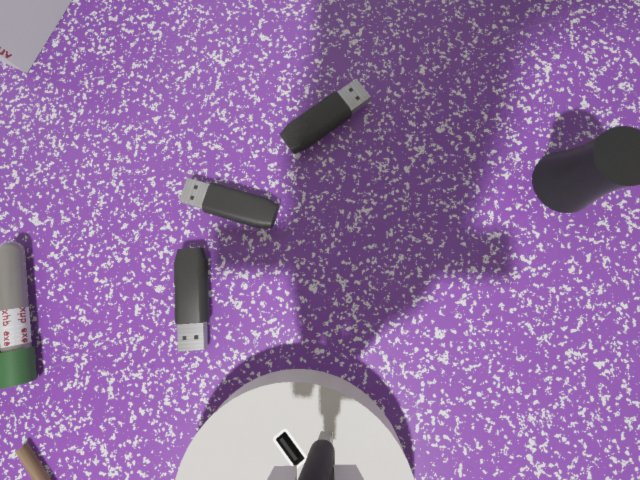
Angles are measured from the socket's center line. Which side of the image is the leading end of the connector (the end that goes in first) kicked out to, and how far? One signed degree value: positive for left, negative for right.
-5.7°

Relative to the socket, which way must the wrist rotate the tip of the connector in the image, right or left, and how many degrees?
Left, 5.7 degrees

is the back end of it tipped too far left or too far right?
left

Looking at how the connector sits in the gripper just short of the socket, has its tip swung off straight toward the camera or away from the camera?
Its tip has swung 5.8° away from the camera.

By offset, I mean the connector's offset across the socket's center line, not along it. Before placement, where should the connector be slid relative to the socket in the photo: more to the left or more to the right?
It should be slid more to the left.

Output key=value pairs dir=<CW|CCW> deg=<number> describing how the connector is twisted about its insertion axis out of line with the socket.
dir=CW deg=38.5

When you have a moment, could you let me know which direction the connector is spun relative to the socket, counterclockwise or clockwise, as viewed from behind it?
Clockwise

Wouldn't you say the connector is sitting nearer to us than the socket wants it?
Yes
